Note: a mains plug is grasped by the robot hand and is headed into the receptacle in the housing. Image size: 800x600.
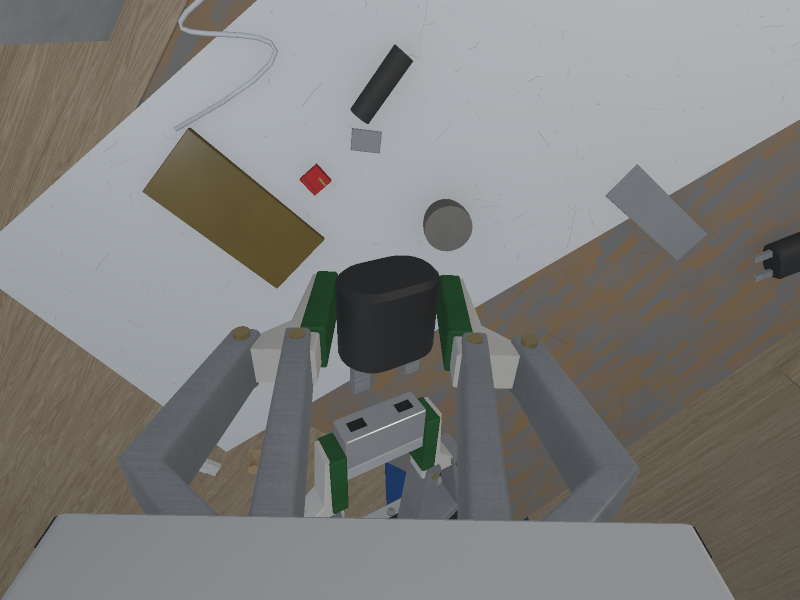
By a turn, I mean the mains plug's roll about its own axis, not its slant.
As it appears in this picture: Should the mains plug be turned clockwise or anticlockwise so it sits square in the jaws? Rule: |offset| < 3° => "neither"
clockwise
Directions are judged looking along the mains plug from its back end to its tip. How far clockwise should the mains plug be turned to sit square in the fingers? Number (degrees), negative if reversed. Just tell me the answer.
30
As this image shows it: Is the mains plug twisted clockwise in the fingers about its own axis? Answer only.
no
